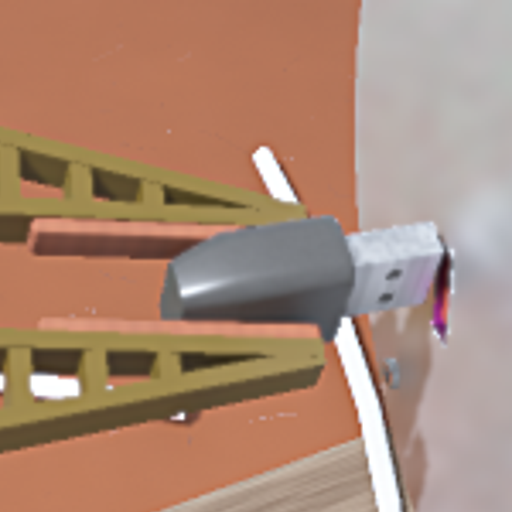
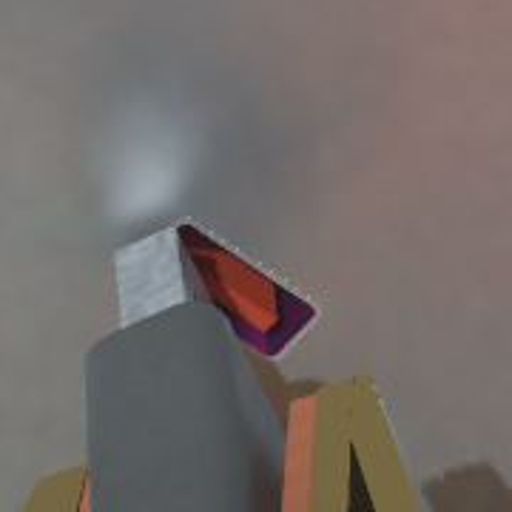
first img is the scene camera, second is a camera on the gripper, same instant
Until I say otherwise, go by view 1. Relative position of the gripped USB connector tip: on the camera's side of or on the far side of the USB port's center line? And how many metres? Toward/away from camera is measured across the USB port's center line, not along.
far side, 0.0003 m
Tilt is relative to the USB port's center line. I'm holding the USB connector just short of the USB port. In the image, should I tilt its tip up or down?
Down
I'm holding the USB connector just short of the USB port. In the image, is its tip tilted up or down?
Up
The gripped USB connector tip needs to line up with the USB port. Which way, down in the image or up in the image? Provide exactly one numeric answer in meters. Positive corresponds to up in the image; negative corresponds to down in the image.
-0.0037
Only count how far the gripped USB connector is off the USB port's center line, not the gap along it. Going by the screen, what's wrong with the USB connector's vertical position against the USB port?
It's high
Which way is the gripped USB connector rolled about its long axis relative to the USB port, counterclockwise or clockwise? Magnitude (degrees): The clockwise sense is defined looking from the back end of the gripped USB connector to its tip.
clockwise, 26.9°
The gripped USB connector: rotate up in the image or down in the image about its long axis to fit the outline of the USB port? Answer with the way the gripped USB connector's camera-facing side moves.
up
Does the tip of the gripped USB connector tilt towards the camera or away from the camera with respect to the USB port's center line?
away
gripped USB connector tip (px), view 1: (428, 263)
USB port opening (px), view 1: (442, 291)
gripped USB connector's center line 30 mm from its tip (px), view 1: (188, 303)
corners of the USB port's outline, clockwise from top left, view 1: (439, 236), (453, 257), (445, 347), (432, 325)
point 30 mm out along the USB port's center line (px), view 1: (199, 318)
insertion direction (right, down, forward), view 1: [0.94, -0.11, 0.33]
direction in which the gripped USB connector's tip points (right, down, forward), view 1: [0.91, -0.17, 0.37]
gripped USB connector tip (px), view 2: (177, 302)
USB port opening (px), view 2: (229, 291)
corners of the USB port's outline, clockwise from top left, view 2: (184, 220), (319, 311), (272, 359), (136, 270)
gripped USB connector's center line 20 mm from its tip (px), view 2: (205, 505)
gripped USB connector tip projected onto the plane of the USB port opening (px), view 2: (177, 291)
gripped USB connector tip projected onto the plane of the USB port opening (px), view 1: (438, 261)
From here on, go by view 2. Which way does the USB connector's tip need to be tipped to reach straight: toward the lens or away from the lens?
Toward the lens, by 1.7°.
